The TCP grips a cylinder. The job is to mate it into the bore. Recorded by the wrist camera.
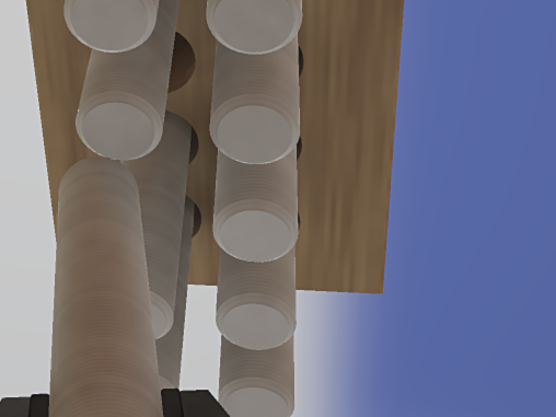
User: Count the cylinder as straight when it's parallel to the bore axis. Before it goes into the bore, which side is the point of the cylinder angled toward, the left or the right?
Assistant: It's angled toward the left.
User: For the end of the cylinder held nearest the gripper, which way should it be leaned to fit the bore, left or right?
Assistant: left
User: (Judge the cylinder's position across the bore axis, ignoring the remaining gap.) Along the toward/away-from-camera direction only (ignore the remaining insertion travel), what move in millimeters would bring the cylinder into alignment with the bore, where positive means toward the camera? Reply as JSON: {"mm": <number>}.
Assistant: {"mm": 0.7}
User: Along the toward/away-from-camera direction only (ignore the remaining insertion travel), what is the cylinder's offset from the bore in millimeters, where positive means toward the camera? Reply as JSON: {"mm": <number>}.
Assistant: {"mm": -0.7}
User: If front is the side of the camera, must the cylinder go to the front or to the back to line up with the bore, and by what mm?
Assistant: To the front, 0.7 mm.
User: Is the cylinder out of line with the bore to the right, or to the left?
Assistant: left
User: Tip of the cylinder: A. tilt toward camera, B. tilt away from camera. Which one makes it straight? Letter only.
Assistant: A
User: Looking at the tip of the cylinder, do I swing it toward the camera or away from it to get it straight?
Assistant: Toward
